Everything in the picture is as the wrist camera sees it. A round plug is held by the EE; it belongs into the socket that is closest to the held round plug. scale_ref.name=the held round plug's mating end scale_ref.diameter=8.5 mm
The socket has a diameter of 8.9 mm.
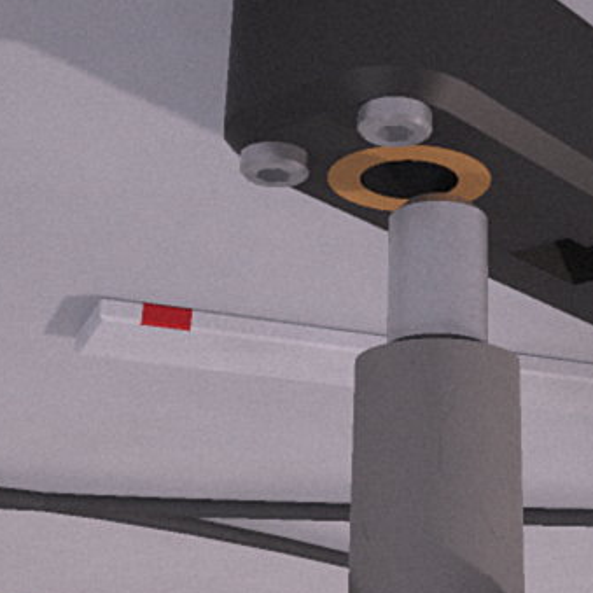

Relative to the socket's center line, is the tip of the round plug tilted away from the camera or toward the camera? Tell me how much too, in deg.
0.0°
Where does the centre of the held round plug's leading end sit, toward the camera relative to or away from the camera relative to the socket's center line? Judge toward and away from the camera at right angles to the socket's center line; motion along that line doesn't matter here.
toward
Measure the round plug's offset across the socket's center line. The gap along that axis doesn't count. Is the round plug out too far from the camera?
No
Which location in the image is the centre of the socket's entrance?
(409, 179)
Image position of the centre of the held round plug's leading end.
(438, 206)
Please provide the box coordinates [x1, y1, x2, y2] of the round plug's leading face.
[404, 193, 472, 219]
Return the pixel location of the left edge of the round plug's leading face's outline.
(404, 206)
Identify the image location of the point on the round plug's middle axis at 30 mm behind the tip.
(436, 562)
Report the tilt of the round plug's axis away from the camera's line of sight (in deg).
67.1°
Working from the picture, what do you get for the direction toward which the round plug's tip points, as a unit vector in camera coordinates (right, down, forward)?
[0.00, -0.91, 0.41]
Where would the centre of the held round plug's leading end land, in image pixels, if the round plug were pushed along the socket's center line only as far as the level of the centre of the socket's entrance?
(438, 169)
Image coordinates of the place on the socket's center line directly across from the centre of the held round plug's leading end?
(408, 216)
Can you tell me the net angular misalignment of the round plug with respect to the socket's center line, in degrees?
0.0°
